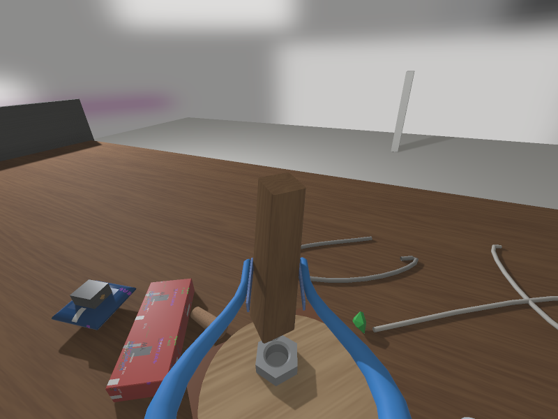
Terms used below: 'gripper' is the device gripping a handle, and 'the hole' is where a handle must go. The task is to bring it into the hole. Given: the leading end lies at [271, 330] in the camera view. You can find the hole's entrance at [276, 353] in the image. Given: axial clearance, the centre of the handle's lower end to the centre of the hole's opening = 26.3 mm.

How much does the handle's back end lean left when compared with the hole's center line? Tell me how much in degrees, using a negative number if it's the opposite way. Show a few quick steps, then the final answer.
Leading end at [271, 330]
50 mm back along its center line: [274, 283]
If it were straight, that would be at [268, 276]
The difference has a component of 5.9 px right
At about 1.68 px/mm, that's 5.9 / 1.68 = 3.5 mm
Its back end leans asin(3.5 / 50) = 4° that way, so its leading end points left
So: -4
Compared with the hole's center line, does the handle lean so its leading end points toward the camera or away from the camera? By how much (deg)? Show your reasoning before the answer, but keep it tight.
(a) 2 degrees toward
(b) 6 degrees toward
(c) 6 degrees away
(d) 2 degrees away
Leading end at [271, 330]
50 mm back along its center line: [274, 283]
If it were straight, that would be at [268, 276]
The difference has a component of 6.2 px toward the camera
At about 1.22 px/mm, that's 6.2 / 1.22 = 5.1 mm
Its back end leans asin(5.1 / 50) = 6° that way, so its leading end points away from the camera
So: c
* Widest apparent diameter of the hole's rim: 23 px
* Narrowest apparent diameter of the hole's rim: 22 px
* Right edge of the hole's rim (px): [288, 352]
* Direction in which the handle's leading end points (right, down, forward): [-0.06, 0.82, 0.57]
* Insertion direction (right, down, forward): [0.02, 0.87, 0.48]
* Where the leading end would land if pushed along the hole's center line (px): [272, 353]
